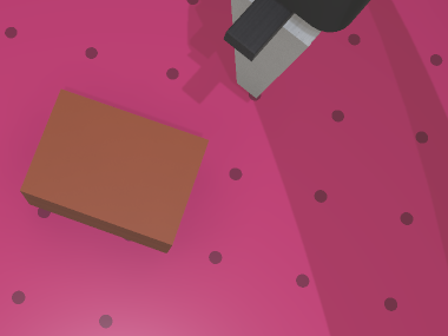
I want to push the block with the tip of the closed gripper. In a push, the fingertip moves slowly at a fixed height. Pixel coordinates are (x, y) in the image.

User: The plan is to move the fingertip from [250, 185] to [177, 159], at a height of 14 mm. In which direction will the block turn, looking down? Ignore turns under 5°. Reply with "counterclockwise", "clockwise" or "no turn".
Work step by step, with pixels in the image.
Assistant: In the image, it goes mostly left.
The center of mass is at [115, 173].
The push's line passes above the center of mass.
Pushing left, above the center of mass, turns it counterclockwise.
Answer: counterclockwise
